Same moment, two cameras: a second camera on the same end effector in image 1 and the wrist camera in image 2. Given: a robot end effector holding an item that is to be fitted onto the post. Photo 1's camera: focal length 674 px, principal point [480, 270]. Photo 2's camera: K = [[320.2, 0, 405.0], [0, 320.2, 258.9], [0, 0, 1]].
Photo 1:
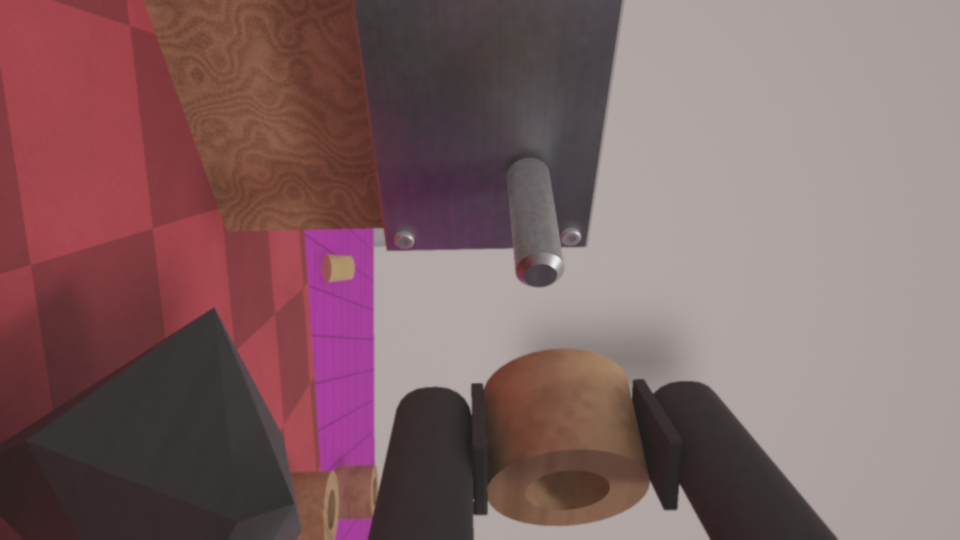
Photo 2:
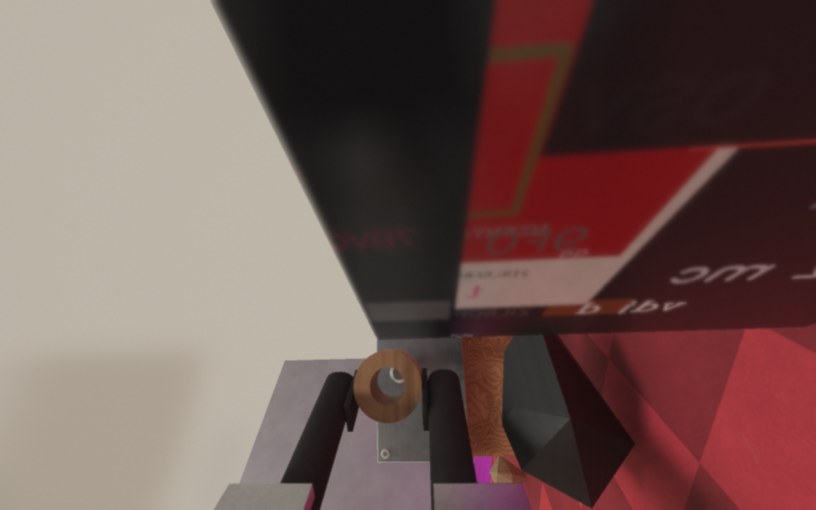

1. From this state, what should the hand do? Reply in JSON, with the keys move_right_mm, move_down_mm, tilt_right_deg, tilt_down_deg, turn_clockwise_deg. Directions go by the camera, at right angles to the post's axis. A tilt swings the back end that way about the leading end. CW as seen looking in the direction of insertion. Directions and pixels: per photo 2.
{"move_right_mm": 0.0, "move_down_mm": 0.0, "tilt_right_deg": 0, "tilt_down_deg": 0, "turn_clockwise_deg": 0}
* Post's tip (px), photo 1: [540, 276]
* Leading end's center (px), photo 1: [555, 392]
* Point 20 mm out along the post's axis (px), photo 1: [549, 349]
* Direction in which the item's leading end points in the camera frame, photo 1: [-0.03, -0.71, 0.70]
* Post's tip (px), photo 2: [399, 372]
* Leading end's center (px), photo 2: [393, 379]
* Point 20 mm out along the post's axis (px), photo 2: [395, 377]
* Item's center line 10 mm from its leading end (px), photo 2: [390, 382]
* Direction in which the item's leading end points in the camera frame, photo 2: [0.08, 0.24, 0.97]
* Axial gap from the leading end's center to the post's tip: 30 mm
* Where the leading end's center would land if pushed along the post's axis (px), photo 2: [399, 372]
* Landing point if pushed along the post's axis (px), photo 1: [540, 276]
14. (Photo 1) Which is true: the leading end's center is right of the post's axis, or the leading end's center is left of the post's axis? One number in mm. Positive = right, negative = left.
0
